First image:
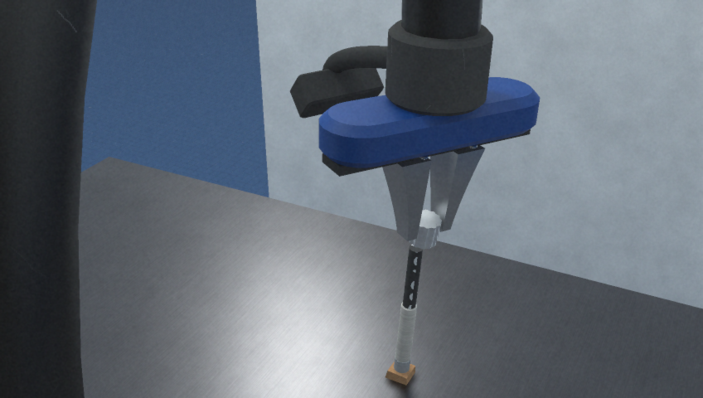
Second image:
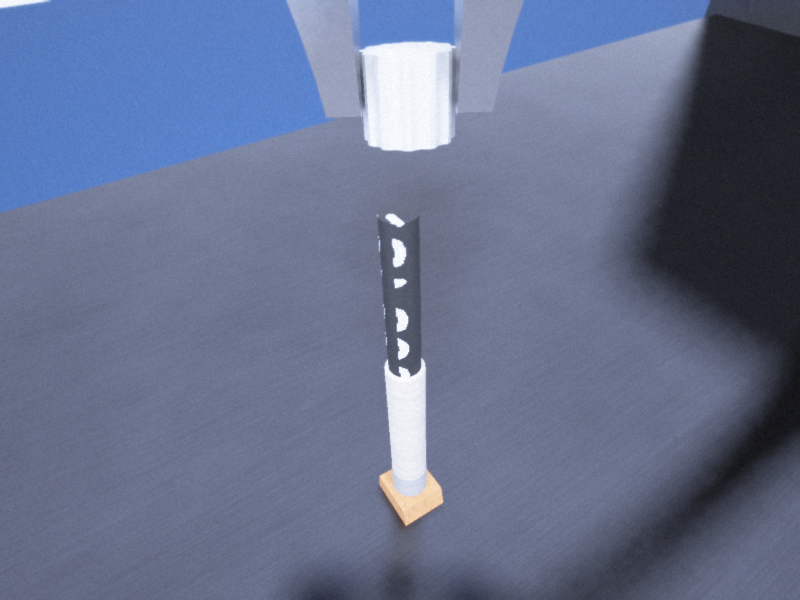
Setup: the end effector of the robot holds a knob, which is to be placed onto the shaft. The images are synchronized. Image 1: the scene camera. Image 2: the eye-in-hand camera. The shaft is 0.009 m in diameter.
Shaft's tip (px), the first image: [416, 247]
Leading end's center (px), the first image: [422, 239]
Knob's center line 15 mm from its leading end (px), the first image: [426, 221]
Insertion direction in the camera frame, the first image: [-0.06, 0.86, 0.51]
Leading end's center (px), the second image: [409, 137]
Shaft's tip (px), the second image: [398, 212]
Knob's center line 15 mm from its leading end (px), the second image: [407, 58]
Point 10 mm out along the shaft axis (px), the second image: [396, 168]
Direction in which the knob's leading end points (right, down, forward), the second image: [0.04, 0.84, 0.54]
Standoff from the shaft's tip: 12.7 mm
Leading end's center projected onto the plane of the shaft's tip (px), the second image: [411, 192]
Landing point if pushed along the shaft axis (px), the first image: [419, 256]

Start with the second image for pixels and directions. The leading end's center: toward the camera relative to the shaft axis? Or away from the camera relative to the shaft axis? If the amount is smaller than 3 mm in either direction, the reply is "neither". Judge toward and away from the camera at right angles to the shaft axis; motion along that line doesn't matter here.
Away

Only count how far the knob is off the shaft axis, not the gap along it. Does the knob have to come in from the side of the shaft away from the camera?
Yes

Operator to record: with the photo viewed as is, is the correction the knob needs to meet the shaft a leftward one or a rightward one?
Leftward

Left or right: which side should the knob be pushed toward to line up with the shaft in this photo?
left

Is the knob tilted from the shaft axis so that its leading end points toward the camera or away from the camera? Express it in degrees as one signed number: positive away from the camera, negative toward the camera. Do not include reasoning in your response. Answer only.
-7
